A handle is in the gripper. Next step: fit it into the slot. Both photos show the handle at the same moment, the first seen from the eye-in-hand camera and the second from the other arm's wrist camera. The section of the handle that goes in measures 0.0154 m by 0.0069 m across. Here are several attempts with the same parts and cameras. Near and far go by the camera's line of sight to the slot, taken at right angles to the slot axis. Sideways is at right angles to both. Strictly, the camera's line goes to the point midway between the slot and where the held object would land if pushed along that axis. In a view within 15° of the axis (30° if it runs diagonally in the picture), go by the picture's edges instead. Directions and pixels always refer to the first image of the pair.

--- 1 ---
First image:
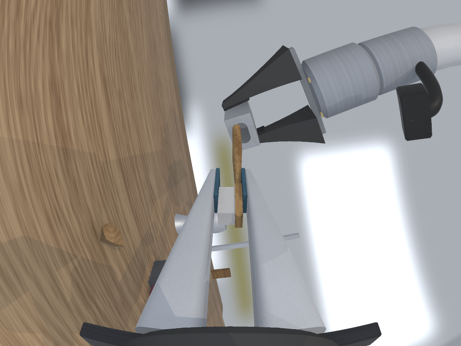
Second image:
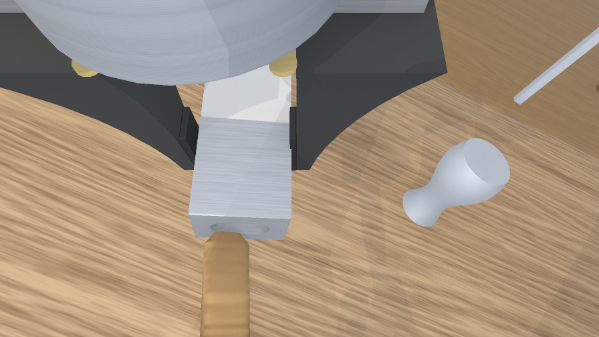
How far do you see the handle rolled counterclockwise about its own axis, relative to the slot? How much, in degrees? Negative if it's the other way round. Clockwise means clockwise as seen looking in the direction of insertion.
-19
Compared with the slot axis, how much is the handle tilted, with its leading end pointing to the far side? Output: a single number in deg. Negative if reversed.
-3
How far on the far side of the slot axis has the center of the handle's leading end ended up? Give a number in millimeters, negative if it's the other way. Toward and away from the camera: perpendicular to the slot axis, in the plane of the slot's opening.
-3.2
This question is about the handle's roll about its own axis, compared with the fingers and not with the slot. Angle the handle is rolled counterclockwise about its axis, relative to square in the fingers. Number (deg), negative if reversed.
0
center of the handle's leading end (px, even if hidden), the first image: [236, 130]
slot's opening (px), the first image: [242, 133]
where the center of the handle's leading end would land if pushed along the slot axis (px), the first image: [236, 130]
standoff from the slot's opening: 0.4 mm

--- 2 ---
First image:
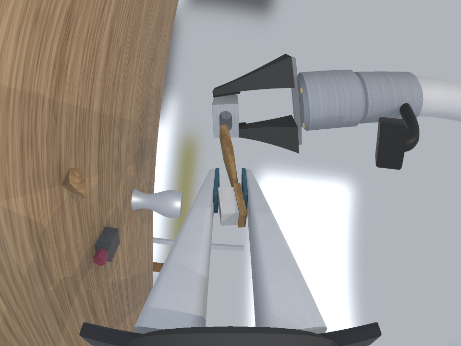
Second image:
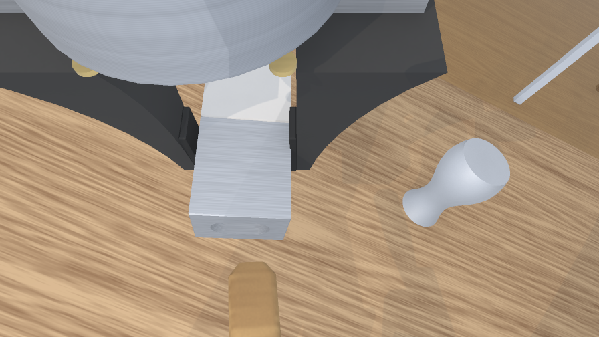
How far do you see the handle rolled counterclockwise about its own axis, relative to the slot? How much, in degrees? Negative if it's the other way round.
-4
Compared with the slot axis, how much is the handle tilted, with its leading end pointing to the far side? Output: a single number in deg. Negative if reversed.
-4
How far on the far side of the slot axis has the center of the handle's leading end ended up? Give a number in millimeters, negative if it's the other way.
+4.6
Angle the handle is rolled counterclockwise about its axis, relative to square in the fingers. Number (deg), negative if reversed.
-3
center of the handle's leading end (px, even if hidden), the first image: [223, 130]
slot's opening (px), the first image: [225, 121]
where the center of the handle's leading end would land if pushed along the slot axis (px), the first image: [223, 126]
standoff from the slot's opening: 11.3 mm

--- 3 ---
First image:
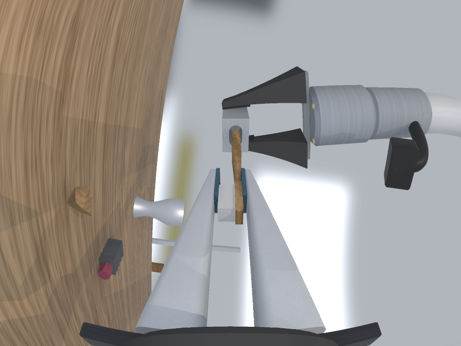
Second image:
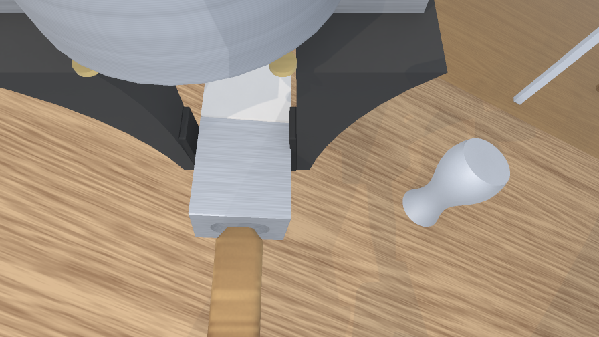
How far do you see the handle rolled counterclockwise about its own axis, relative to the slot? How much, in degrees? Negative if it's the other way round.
0
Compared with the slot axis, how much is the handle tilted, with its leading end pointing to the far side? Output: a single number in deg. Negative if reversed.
0
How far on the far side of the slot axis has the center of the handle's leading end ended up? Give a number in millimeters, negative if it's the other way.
0.0
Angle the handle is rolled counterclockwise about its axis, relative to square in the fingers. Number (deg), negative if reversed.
0
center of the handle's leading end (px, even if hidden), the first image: [235, 136]
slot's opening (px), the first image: [235, 136]
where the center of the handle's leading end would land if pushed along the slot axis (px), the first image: [235, 136]
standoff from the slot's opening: 0.1 mm

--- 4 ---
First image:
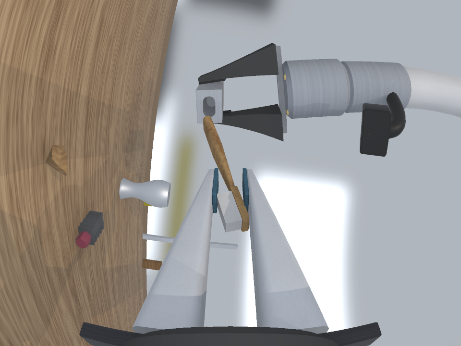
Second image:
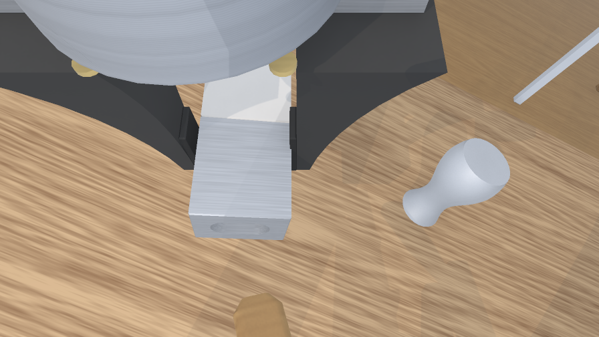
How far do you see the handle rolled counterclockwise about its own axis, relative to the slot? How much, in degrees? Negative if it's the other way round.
0
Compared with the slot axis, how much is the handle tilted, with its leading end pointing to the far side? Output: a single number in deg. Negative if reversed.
-9
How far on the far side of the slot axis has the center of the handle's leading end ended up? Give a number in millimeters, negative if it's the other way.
+5.9
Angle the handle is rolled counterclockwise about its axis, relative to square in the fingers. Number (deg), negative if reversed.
-2
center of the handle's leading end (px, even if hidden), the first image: [206, 121]
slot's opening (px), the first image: [209, 106]
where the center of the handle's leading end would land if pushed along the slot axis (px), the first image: [208, 113]
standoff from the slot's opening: 22.1 mm

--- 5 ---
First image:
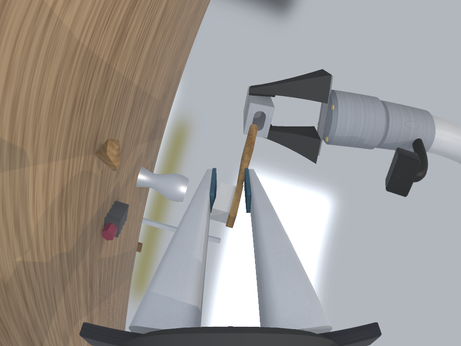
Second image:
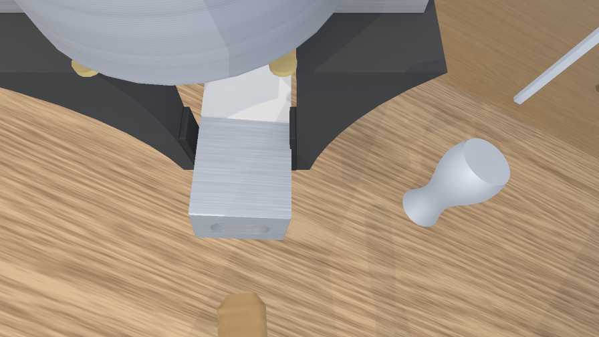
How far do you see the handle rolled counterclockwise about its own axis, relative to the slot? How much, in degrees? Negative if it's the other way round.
-2
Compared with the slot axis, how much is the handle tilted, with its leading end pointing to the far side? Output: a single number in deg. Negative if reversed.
-3
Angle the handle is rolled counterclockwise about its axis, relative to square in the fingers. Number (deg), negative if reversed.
-11
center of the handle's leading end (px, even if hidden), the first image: [253, 129]
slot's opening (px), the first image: [258, 121]
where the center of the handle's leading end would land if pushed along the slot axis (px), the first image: [252, 121]
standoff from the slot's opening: 20.0 mm

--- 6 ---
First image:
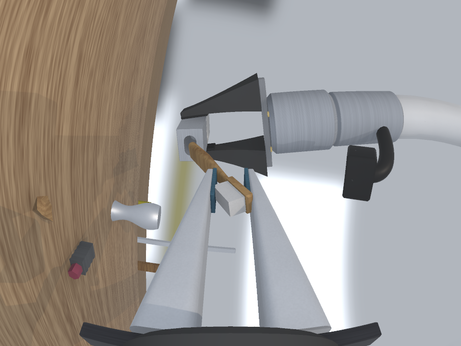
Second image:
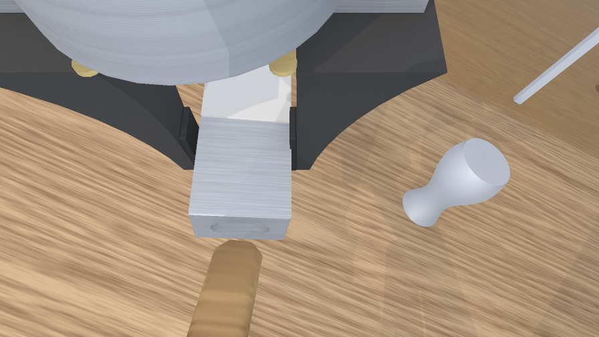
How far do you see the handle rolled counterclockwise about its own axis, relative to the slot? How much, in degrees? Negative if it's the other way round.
+5
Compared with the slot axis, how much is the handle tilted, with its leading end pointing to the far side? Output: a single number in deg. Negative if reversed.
+17
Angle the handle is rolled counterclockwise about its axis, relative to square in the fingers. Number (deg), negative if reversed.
+7
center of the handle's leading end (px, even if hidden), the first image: [191, 149]
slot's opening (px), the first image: [190, 145]
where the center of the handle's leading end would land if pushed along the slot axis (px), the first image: [192, 146]
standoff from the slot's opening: 6.2 mm
